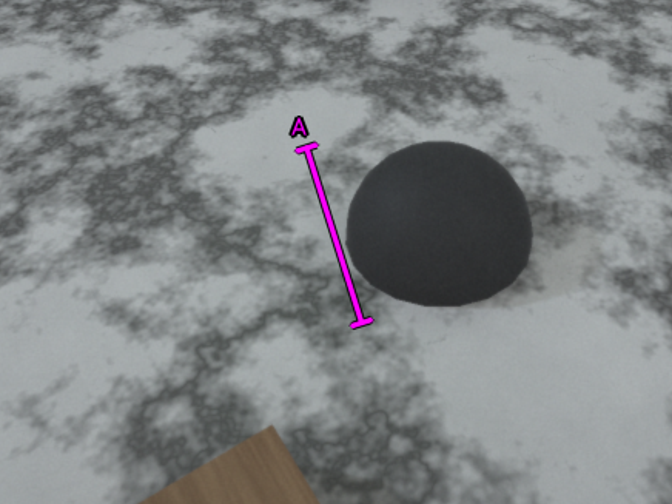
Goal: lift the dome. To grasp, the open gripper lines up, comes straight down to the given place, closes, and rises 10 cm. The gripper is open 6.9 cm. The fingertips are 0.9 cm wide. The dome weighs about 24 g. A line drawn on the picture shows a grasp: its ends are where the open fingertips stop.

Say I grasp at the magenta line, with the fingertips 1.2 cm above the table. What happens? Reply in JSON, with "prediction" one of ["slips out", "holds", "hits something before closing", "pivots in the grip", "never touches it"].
{"prediction": "never touches it"}
